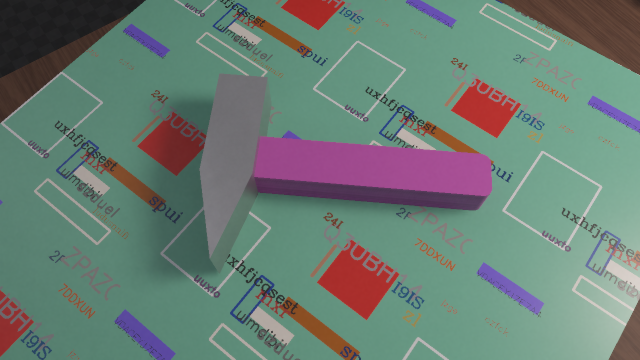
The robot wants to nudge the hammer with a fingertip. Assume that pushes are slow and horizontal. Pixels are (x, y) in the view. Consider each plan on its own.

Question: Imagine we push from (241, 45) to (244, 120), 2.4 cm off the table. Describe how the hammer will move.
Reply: It slides along with almost no turn.

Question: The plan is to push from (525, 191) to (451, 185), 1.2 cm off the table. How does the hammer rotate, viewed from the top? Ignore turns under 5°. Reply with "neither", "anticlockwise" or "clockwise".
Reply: neither

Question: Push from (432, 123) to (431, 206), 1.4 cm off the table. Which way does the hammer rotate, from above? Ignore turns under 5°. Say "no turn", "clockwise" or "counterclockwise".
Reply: clockwise

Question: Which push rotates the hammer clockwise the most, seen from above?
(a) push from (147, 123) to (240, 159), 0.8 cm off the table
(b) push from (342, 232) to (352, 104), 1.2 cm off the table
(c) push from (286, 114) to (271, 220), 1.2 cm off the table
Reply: (c)

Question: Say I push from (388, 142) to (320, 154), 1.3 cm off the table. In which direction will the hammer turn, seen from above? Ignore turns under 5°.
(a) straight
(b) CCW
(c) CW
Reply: c

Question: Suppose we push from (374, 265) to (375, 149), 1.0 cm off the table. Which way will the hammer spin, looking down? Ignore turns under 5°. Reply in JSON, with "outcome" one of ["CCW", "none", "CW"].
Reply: {"outcome": "CCW"}

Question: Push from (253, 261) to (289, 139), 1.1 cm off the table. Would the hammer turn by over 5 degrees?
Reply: Yes.

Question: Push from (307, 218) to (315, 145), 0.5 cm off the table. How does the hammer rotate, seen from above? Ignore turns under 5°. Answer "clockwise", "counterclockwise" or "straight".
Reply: counterclockwise

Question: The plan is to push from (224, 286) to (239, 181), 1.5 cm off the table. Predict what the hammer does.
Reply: It slides, and turns clockwise by about 20° (seen from above).

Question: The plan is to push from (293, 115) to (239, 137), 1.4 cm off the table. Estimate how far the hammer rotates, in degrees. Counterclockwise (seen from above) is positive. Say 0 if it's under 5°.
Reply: 21
